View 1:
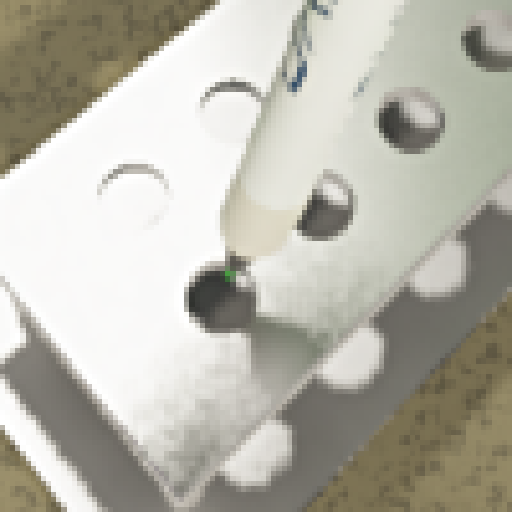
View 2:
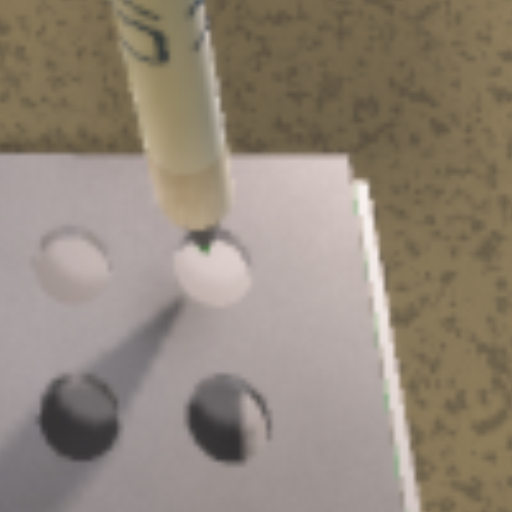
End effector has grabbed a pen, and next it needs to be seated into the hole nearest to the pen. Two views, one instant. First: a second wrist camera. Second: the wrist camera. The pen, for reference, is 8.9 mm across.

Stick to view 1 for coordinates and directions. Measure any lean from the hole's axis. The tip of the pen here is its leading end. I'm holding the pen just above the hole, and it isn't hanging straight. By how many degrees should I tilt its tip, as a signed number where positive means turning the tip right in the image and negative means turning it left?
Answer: 8°
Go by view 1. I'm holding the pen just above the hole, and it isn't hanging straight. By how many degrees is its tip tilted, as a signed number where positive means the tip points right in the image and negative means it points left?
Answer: -8°
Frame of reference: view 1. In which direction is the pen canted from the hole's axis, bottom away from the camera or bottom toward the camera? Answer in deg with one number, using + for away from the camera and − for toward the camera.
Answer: -3
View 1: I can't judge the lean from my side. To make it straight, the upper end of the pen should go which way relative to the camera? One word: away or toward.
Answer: toward
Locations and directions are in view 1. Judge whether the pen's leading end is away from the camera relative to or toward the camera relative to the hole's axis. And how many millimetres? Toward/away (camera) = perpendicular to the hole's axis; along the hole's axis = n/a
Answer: Away, 1 mm
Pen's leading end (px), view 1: x=229, y=275
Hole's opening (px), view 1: x=221, y=296
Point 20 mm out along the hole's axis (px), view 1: x=225, y=239
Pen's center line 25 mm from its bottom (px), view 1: x=268, y=191
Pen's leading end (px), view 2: x=205, y=250
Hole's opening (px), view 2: x=213, y=265
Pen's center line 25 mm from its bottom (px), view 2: x=187, y=157
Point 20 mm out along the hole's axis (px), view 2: x=225, y=205
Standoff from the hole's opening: 5 mm
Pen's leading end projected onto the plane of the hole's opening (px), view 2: x=202, y=265
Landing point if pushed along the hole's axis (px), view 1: x=228, y=289
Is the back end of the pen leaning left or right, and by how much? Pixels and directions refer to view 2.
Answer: Left, 9°
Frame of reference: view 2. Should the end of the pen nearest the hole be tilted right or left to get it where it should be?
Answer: left
